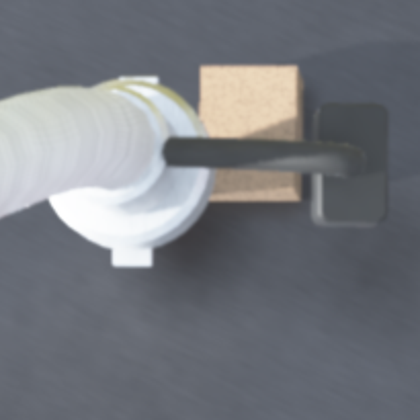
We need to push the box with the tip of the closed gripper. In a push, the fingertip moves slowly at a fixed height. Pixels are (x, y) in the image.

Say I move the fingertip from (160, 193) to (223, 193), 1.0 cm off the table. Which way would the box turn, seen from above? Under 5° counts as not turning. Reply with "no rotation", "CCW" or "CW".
CCW
